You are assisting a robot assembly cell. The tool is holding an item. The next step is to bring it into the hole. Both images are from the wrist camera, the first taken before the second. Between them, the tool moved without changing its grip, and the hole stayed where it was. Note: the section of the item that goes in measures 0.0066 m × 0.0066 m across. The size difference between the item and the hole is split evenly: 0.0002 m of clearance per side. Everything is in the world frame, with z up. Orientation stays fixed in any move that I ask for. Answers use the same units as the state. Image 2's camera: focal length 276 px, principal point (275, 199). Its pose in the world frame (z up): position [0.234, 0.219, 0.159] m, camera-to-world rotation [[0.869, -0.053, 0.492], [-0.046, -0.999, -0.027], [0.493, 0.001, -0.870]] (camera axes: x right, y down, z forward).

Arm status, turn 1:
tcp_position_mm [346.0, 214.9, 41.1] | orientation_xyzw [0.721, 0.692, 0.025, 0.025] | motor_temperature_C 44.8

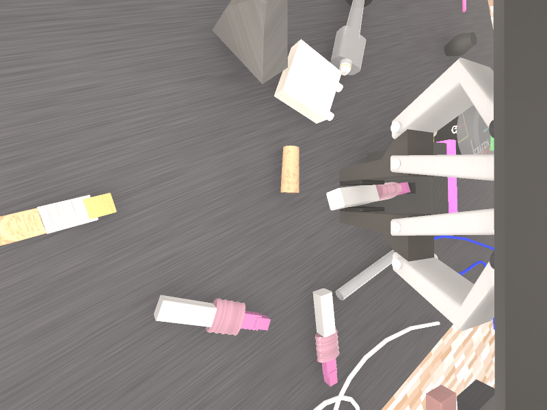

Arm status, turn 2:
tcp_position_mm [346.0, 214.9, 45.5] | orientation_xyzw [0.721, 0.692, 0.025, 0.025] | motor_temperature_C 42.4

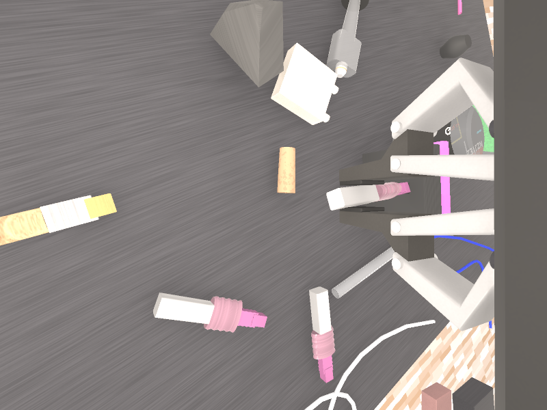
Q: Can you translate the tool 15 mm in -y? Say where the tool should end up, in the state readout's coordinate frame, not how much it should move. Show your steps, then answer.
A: Now at [346.0, 214.9, 45.5]
Move by [0.0, -15.0, 0.0]
x: 346.0 + 0.0 = 346.0
y: 214.9 - 15.0 = 199.9
z: 45.5 + 0.0 = 45.5
Answer: [346.0, 199.9, 45.5]

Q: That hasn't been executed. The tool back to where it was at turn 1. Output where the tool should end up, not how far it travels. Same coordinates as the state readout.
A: [346.0, 214.9, 41.1]
